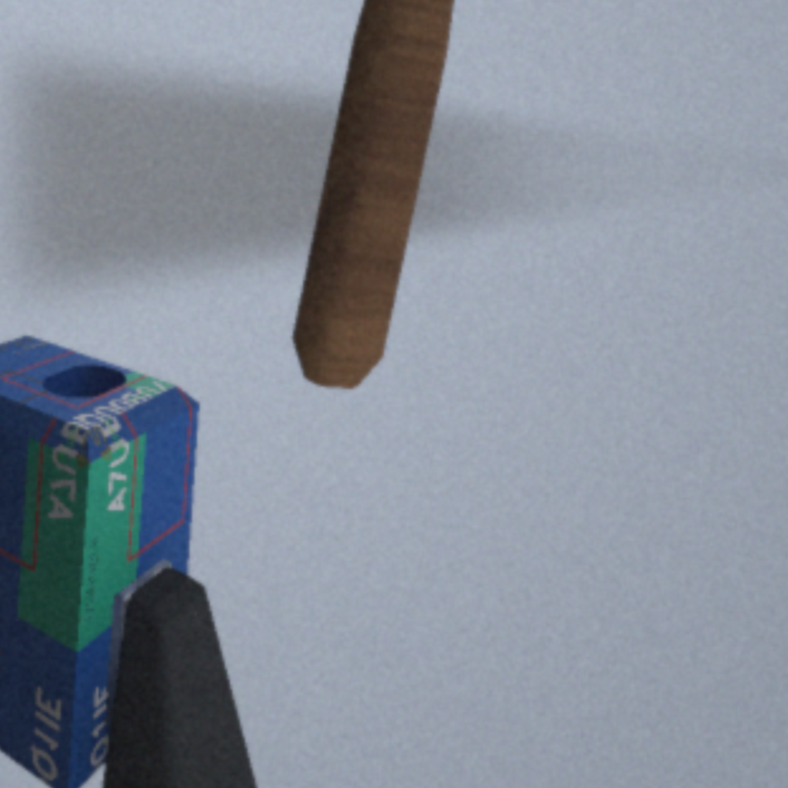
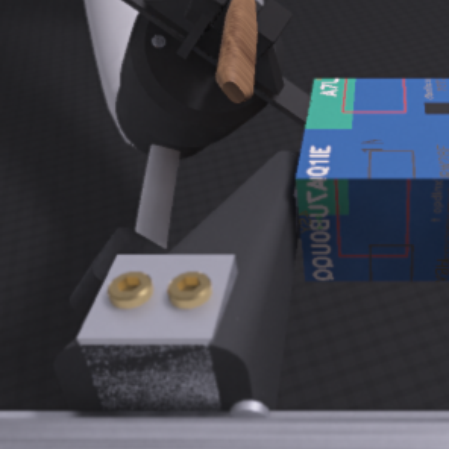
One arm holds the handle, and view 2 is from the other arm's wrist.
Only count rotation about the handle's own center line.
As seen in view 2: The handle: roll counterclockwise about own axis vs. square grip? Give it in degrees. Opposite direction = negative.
-21
